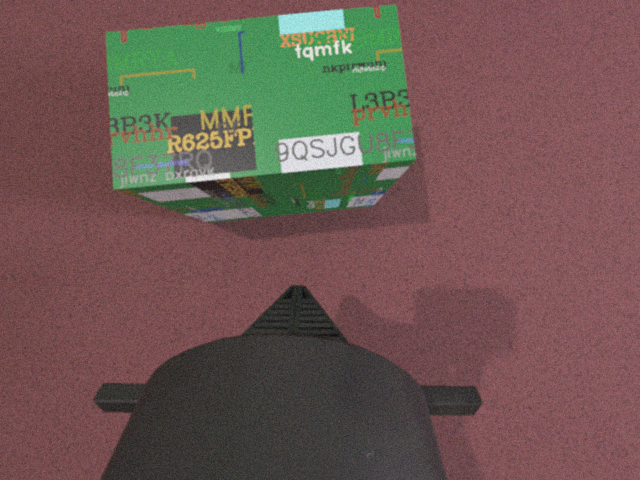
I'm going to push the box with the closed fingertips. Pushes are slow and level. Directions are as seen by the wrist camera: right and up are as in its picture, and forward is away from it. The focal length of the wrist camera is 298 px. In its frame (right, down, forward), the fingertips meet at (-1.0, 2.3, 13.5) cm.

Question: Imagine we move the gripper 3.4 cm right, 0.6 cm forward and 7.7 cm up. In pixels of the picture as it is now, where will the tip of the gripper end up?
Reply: (370, 124)

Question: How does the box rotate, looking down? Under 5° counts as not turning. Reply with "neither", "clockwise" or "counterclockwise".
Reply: counterclockwise
